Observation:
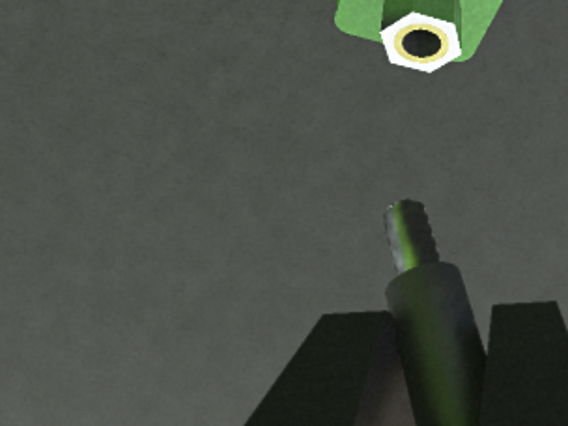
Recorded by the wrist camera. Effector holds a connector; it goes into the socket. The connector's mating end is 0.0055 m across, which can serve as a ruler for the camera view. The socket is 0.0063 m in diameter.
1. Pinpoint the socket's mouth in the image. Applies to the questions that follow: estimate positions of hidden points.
x=421, y=43

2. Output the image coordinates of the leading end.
x=402, y=208

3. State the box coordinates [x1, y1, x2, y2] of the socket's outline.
[401, 29, 441, 57]

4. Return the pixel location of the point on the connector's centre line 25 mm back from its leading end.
x=454, y=397

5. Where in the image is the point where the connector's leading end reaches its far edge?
x=402, y=216

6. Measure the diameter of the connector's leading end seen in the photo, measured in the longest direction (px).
30 px

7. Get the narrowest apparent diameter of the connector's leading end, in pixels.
16 px

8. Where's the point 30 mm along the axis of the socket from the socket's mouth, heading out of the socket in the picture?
x=413, y=202

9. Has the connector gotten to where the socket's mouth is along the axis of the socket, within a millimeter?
no

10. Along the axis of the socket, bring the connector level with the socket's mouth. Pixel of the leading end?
x=413, y=42

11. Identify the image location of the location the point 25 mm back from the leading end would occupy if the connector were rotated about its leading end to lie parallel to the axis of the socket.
x=390, y=409

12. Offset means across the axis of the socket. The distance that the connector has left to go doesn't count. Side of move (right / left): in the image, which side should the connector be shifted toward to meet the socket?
Right

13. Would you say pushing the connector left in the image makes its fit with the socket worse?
Yes

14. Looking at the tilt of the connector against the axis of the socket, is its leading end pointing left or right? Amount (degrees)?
left, 16°

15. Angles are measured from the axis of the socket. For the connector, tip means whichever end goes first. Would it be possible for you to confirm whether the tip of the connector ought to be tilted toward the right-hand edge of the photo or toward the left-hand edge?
It ought to be tilted toward the right-hand edge.
